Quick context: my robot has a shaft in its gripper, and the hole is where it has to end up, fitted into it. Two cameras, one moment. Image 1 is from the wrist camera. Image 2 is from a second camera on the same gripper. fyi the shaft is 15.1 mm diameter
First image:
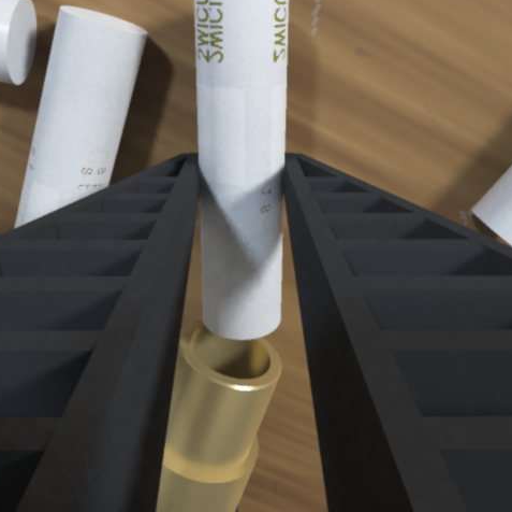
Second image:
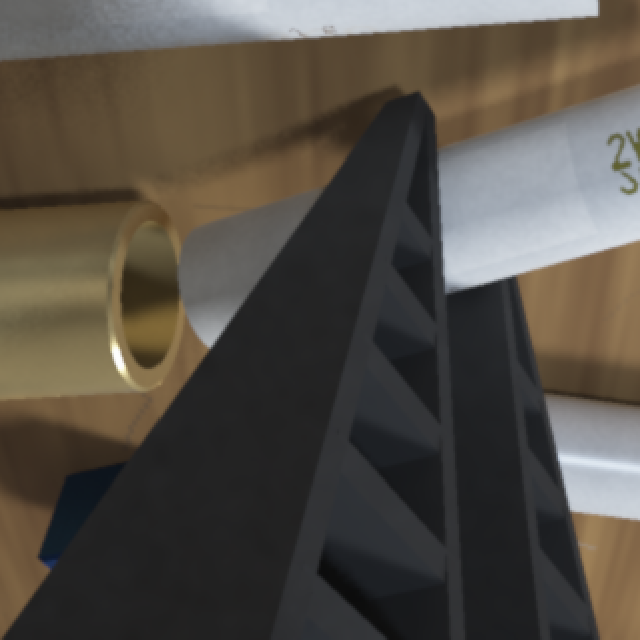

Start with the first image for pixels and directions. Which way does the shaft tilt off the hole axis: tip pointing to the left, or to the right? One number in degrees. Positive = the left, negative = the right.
-17
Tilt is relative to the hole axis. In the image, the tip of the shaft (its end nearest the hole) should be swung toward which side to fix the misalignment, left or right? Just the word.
left
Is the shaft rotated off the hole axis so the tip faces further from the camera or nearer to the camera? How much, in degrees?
Further, 4°
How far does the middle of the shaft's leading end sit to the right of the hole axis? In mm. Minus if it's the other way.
-0.3
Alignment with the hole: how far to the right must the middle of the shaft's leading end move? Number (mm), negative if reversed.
0.3
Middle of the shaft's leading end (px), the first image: (241, 317)
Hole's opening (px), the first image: (230, 350)
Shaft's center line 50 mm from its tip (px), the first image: (241, 54)
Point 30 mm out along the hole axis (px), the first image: (279, 217)
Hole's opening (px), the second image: (151, 293)
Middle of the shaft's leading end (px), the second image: (218, 288)
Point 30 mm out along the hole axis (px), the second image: (409, 277)
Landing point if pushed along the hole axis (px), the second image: (151, 292)
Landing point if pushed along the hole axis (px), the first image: (229, 350)
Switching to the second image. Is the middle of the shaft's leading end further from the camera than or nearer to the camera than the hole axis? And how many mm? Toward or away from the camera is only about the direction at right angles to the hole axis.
Nearer, 0.2 mm
